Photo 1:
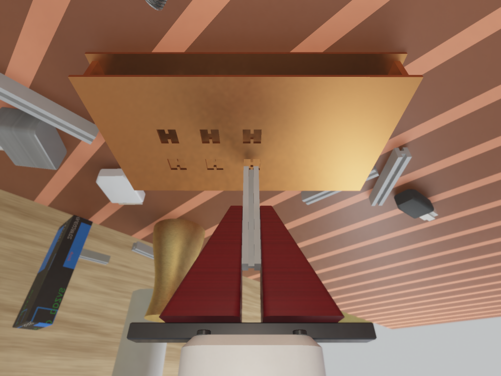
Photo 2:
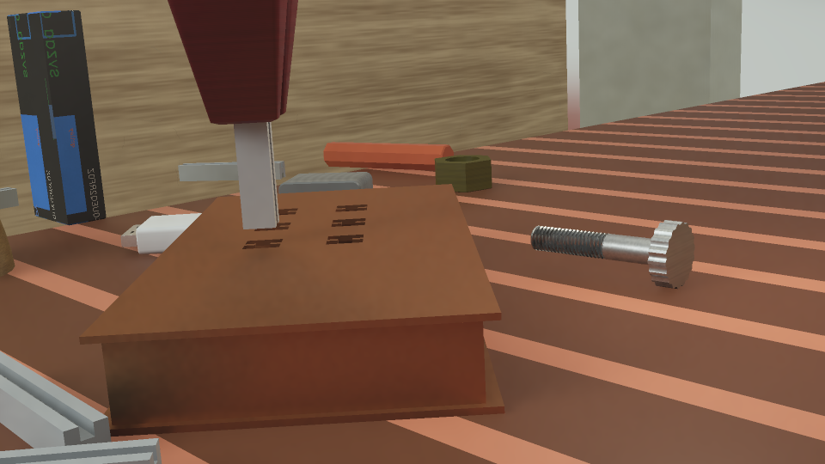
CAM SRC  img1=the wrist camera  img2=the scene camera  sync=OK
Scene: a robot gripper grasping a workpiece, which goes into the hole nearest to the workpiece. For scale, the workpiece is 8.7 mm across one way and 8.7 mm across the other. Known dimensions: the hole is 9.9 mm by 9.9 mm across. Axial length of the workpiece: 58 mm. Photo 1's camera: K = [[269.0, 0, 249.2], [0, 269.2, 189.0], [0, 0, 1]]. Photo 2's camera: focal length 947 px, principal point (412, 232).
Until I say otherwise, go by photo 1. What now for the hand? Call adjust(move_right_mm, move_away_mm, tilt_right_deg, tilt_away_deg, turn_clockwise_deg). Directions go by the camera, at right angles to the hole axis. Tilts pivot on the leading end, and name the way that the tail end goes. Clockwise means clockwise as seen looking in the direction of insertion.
adjust(0.4, 0.0, 0, 0, 0)
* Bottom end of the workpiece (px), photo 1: (251, 171)
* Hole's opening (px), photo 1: (251, 164)
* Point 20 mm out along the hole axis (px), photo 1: (251, 191)
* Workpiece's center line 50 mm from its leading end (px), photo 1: (251, 250)
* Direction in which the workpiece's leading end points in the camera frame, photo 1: [0.00, -0.80, 0.60]
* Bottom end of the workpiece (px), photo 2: (261, 225)
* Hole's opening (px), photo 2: (262, 243)
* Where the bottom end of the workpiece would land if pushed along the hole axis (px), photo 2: (263, 243)
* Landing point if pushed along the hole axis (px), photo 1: (251, 164)
